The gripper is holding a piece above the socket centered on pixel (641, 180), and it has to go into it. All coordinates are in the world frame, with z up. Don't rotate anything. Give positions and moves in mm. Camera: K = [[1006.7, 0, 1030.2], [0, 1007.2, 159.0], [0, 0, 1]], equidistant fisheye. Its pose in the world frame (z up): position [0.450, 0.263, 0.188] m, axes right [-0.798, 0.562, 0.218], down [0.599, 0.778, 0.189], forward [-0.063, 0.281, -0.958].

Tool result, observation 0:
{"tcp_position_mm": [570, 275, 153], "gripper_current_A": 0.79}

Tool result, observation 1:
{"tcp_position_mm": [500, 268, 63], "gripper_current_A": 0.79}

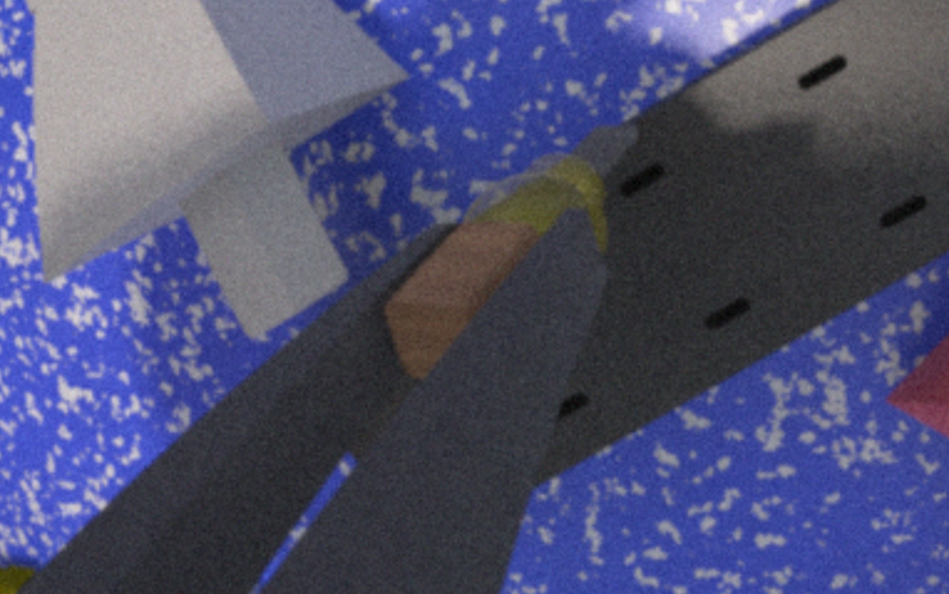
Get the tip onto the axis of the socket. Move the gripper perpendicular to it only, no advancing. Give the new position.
[503, 277, 63]
